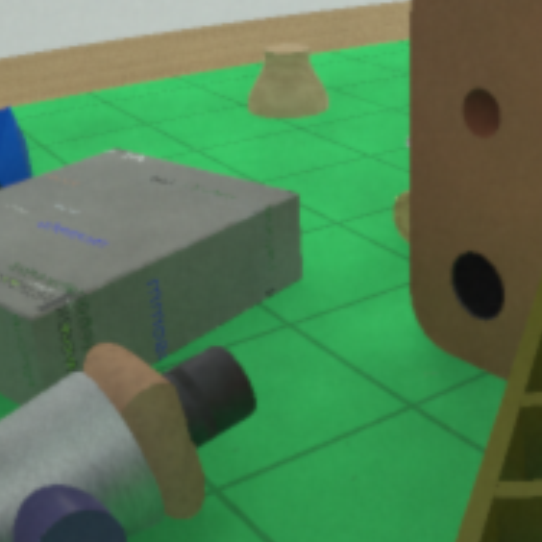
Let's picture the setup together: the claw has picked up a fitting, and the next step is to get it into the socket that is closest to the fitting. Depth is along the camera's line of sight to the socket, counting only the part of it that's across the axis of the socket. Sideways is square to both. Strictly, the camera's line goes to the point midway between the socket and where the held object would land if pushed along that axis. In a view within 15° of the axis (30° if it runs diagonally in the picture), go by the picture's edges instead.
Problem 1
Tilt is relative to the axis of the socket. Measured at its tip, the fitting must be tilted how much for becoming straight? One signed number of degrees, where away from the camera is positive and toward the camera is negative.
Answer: +6°
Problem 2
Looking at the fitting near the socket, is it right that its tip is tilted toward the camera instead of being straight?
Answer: Yes
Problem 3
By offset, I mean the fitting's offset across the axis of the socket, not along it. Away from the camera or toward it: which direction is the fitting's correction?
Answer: Away from the camera.
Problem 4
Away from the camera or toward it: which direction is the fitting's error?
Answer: Toward the camera.
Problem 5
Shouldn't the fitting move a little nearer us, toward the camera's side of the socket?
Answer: No
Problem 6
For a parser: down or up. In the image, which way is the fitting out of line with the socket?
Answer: up
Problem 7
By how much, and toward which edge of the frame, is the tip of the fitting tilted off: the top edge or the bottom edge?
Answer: 6° toward the top edge
